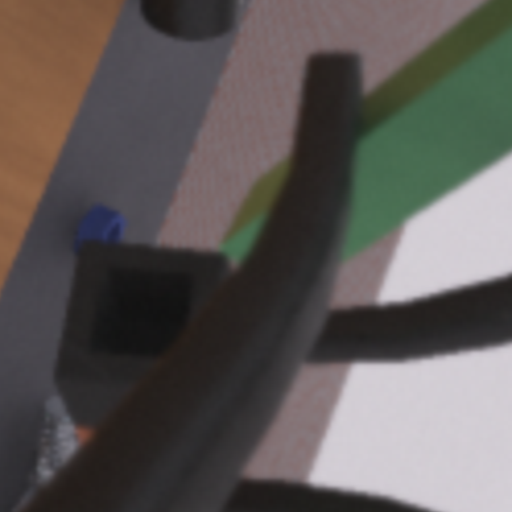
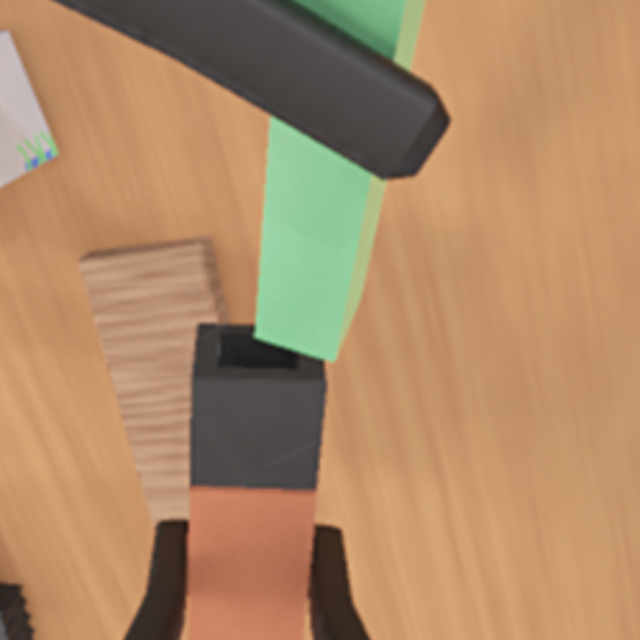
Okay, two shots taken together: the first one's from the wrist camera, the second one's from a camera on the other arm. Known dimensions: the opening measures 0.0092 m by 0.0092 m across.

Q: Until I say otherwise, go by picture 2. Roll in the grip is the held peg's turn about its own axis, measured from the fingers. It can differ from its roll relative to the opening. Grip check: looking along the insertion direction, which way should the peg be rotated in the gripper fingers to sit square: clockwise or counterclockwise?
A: Counterclockwise
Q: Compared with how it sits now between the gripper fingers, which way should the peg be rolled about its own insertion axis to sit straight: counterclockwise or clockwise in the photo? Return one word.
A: counterclockwise
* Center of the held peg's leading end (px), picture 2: (308, 318)
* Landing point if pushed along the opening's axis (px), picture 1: (274, 282)
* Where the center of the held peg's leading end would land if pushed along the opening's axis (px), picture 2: (301, 403)
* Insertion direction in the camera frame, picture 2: [0.00, 0.81, 0.59]
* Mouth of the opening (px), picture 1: (142, 312)
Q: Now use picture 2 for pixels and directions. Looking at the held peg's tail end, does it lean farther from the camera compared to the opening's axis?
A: No
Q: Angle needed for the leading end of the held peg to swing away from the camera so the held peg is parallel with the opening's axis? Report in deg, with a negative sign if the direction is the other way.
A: -30
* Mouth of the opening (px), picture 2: (258, 350)
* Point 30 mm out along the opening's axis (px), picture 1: (101, 169)
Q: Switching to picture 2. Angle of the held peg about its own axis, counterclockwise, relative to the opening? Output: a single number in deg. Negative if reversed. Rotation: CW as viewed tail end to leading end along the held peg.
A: -19
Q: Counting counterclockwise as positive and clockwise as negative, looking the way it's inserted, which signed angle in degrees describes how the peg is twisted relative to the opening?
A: -19°
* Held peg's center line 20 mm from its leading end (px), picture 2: (329, 174)
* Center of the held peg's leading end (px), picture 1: (270, 240)
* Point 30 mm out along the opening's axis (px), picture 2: (273, 72)
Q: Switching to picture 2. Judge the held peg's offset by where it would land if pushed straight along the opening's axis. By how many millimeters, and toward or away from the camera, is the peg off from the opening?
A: 12.4 mm toward the camera.
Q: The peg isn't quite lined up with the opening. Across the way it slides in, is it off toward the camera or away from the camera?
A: toward
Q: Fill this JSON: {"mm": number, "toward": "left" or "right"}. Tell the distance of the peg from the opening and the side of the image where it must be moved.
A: {"mm": 5.1, "toward": "left"}
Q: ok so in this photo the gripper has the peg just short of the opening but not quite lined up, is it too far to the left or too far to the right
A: too far to the right
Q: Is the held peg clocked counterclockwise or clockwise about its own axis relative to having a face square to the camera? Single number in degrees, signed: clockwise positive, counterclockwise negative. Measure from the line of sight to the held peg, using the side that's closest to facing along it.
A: 12
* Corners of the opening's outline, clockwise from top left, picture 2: (220, 332), (297, 334), (300, 369), (217, 367)
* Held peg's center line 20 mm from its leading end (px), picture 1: (378, 163)
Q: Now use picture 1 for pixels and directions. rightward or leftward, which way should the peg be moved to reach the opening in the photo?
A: leftward
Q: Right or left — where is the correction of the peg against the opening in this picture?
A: Left
